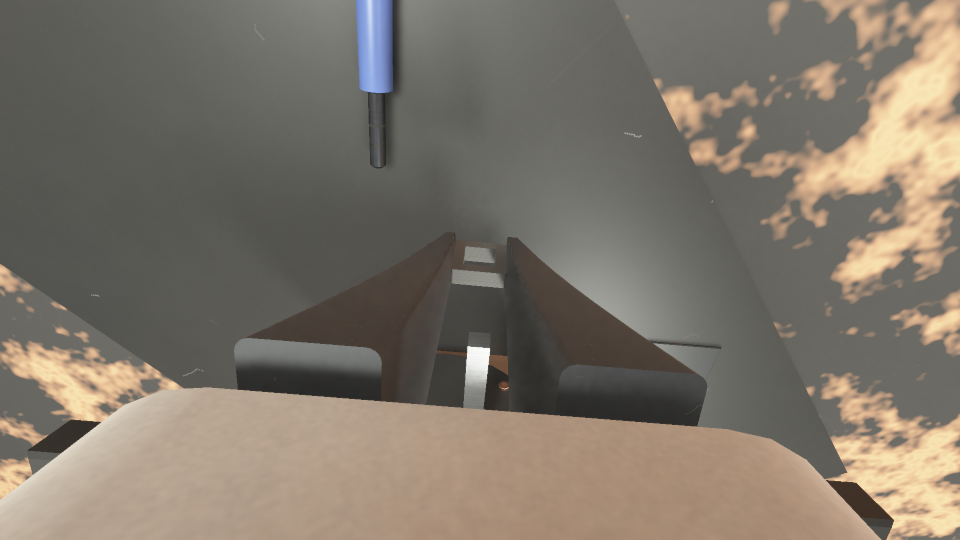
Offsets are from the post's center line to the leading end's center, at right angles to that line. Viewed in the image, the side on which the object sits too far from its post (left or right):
Left

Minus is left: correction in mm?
2.4 mm

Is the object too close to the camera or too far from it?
Too far

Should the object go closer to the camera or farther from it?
Closer
